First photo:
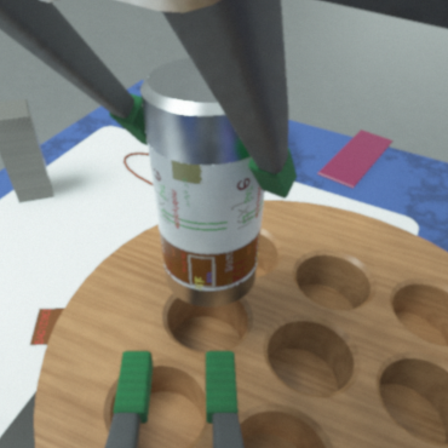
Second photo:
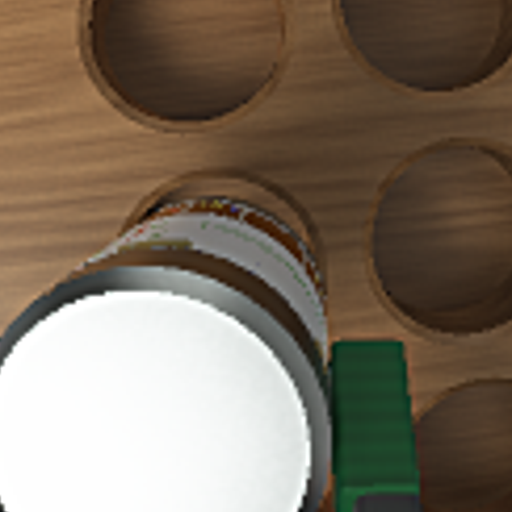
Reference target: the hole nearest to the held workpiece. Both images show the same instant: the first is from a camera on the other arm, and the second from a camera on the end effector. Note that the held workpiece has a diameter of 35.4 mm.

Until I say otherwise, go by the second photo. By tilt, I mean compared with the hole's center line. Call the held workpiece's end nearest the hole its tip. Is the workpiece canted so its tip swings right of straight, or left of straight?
Right
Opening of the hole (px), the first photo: (207, 315)
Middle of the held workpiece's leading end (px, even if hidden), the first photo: (210, 276)
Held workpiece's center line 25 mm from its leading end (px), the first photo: (210, 225)
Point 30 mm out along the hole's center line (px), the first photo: (211, 268)
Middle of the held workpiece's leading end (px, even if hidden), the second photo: (215, 301)
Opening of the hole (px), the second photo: (219, 275)
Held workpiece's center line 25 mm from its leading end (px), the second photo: (199, 336)
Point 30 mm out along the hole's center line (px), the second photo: (215, 307)
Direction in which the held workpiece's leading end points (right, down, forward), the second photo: [0.07, -0.12, 0.99]
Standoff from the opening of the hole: 25 mm
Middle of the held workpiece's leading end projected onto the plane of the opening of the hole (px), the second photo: (219, 276)
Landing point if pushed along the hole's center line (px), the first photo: (207, 315)
